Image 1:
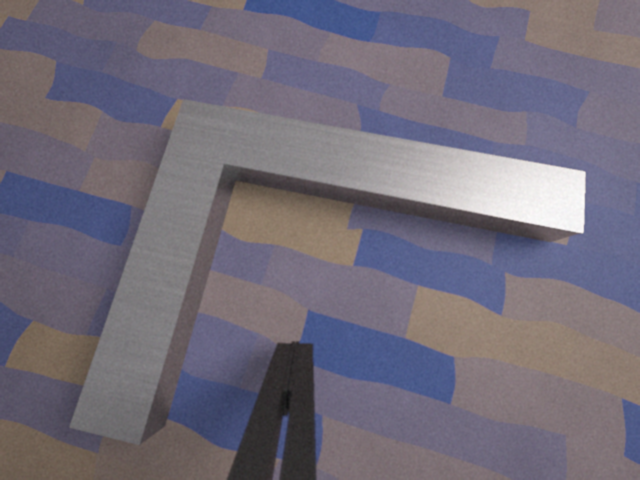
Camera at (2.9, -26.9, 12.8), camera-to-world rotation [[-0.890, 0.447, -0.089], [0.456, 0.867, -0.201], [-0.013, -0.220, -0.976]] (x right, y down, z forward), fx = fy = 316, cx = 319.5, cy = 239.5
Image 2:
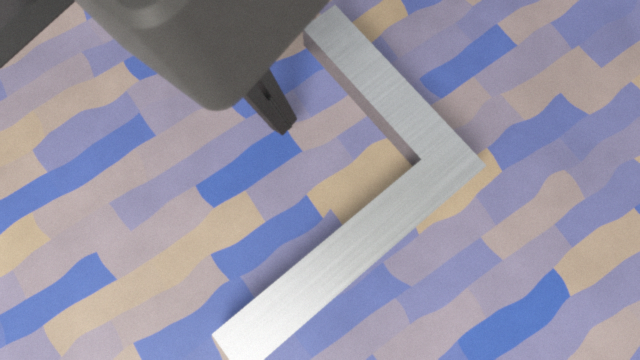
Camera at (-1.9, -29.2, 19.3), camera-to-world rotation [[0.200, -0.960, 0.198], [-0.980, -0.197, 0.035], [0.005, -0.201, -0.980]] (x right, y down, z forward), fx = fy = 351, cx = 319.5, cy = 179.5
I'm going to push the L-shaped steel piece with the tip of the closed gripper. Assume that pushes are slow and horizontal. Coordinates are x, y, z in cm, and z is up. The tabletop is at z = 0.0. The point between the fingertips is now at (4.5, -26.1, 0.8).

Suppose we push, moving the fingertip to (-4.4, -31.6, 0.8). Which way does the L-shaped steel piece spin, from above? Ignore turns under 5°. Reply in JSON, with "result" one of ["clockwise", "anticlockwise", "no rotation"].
{"result": "anticlockwise"}
